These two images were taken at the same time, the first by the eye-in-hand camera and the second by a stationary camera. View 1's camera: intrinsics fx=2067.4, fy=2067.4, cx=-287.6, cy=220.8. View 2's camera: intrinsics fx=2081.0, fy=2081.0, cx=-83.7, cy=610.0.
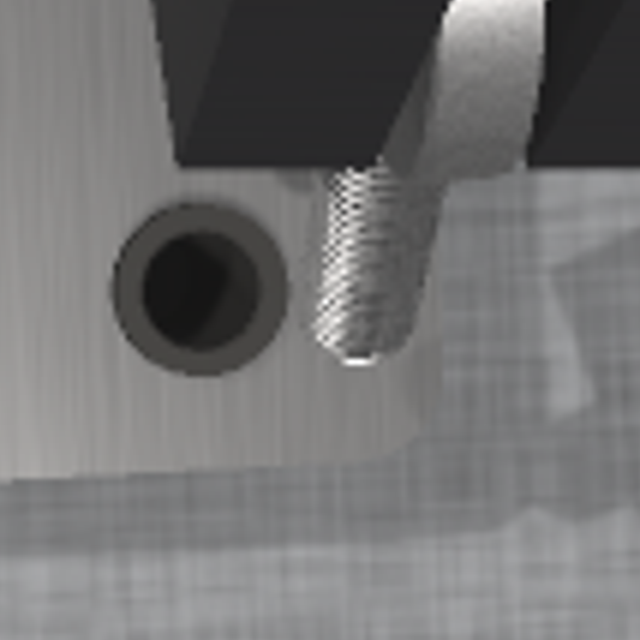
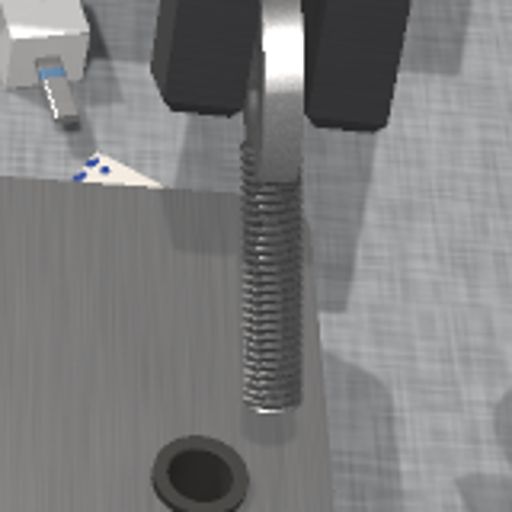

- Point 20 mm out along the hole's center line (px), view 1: (272, 306)
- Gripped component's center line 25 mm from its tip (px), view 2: (271, 218)
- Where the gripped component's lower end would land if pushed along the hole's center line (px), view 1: (283, 299)
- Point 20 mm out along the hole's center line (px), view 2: (228, 385)
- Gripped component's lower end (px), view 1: (355, 315)
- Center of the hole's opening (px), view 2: (201, 474)
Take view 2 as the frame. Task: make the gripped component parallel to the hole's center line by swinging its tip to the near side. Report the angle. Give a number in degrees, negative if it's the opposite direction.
-29
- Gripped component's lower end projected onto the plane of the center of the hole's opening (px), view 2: (246, 483)
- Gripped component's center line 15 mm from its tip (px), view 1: (375, 203)
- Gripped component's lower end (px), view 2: (273, 404)
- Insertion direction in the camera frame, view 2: [-0.06, 0.53, 0.85]
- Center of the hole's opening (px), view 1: (202, 290)
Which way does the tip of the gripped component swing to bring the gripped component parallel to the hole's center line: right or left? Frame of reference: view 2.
Left
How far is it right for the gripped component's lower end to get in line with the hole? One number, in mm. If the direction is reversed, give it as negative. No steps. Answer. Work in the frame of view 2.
-6.3
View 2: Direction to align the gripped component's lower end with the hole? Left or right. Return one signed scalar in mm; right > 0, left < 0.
-6.3
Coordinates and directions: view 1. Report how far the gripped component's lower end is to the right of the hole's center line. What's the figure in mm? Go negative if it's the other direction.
6.3
